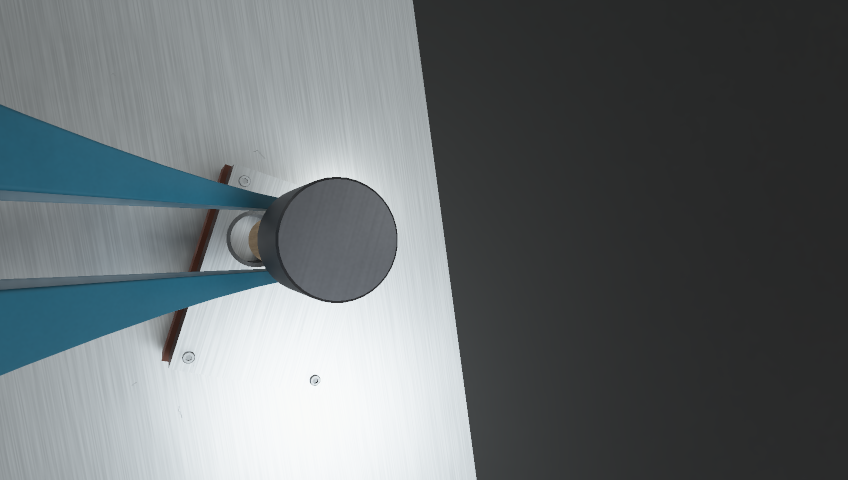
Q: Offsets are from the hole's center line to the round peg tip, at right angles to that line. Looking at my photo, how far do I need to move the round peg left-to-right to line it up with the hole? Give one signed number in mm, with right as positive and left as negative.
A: -1.3 mm
